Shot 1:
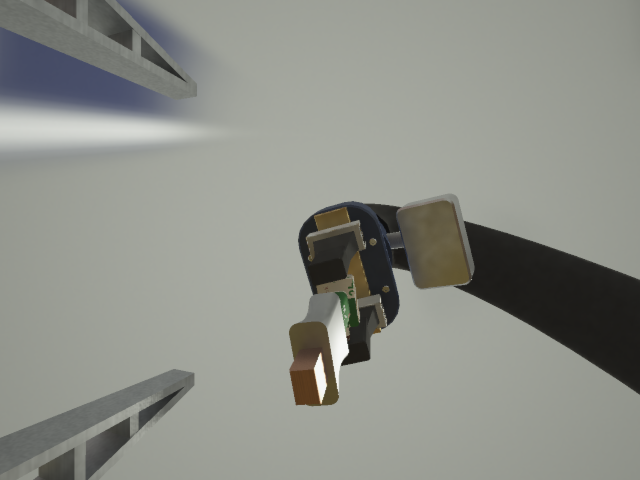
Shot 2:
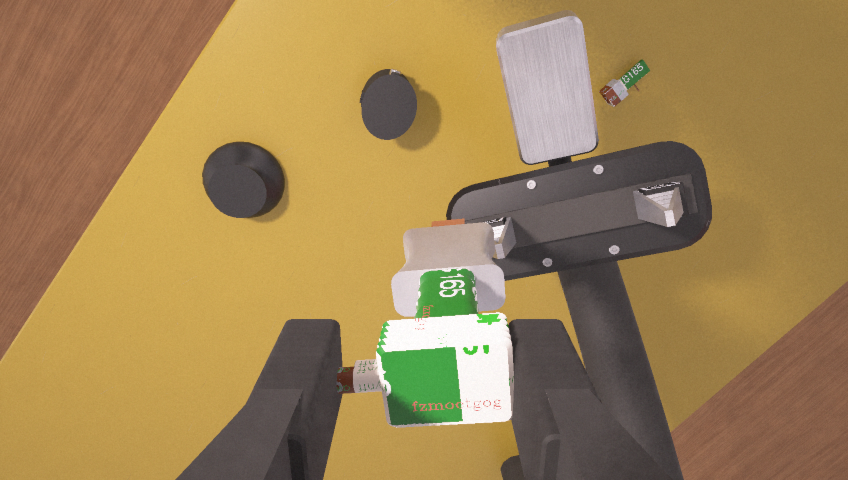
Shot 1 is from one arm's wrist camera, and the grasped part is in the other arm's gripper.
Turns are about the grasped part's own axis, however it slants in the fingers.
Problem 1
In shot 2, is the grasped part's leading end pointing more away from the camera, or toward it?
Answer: away

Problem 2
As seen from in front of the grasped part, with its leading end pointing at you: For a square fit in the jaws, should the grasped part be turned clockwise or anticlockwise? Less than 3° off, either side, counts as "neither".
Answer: anticlockwise

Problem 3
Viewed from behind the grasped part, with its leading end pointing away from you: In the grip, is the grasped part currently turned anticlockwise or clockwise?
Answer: anticlockwise

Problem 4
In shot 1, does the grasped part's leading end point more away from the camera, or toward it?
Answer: toward
